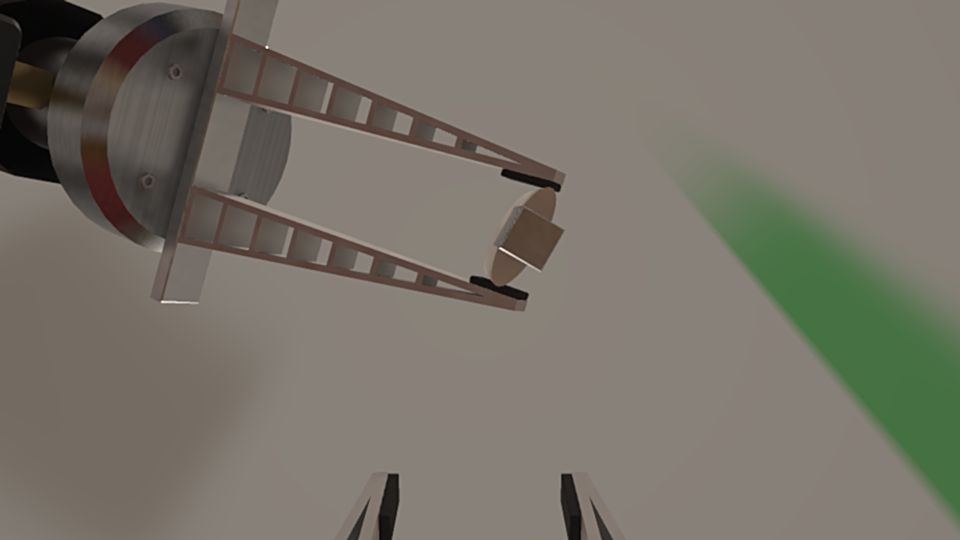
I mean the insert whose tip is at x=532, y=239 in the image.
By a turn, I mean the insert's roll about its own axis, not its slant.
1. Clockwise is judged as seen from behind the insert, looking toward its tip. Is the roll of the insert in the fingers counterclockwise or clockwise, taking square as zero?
counterclockwise
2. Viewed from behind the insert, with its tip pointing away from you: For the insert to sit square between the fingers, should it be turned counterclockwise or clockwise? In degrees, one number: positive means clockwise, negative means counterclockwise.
14
